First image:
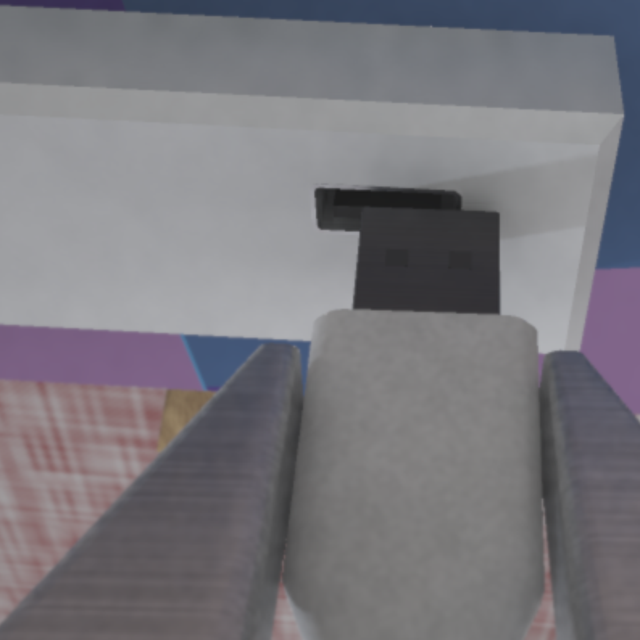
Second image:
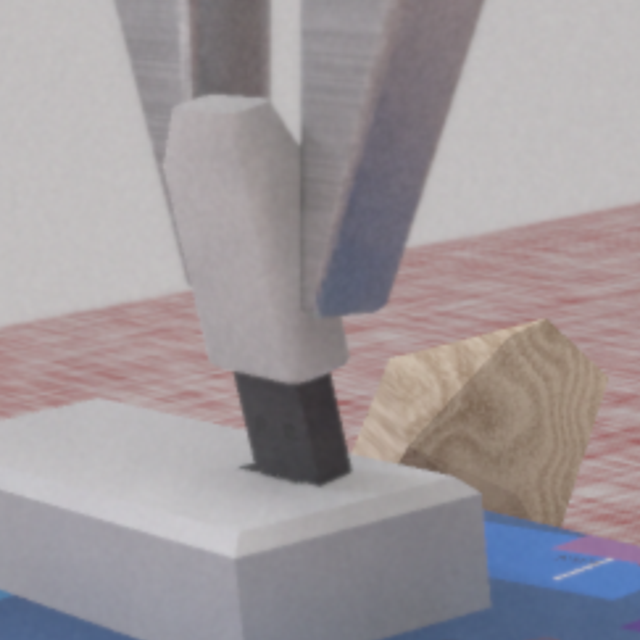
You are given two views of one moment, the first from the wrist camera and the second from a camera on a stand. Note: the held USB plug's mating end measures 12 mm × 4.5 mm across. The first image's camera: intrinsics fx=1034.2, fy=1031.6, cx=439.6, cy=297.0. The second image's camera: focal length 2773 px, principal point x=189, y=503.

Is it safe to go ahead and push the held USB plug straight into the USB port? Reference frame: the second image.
Not yet. Tilt the held USB plug's tail end 7° right and 6° to the far side, pivoting on its tip. Shift the held USB plug 2 mm left and 4 mm to the far side. Then push it straight in.
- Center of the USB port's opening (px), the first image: x=385, y=212
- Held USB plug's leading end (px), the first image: x=430, y=223
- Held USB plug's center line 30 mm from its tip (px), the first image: x=415, y=545
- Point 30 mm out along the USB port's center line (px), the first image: x=348, y=499
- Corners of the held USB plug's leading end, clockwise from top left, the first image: x=361, y=204, x=500, y=209, x=496, y=242, x=363, y=237
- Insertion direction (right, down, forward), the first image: [0.05, -0.71, 0.70]
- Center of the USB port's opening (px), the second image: x=287, y=470
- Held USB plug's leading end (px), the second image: x=303, y=471
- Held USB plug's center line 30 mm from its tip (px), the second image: x=241, y=195
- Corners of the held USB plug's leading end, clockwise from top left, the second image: x=254, y=470, x=288, y=455, x=354, y=472, x=319, y=488
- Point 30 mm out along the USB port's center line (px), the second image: x=258, y=187
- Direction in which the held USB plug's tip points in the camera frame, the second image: [0.22, 0.92, 0.32]
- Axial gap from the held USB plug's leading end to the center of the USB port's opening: 1 mm
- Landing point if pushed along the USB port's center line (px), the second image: x=304, y=477
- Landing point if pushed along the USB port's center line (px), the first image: x=431, y=219
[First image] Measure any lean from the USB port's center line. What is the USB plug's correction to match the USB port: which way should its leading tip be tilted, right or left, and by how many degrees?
Right, 2 degrees
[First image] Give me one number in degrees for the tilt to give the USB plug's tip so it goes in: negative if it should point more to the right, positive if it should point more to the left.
-2°
